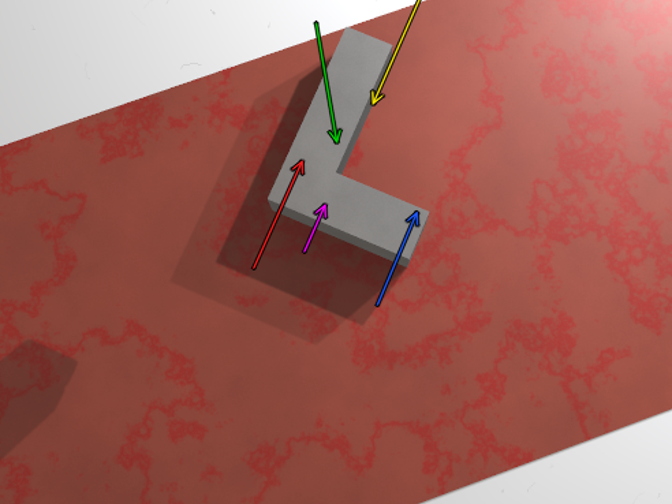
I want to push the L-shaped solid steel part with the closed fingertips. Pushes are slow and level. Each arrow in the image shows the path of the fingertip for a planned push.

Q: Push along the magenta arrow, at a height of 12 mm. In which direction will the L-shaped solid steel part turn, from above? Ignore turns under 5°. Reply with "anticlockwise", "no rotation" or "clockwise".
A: no rotation

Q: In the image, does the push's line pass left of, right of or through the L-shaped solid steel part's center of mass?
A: Through it
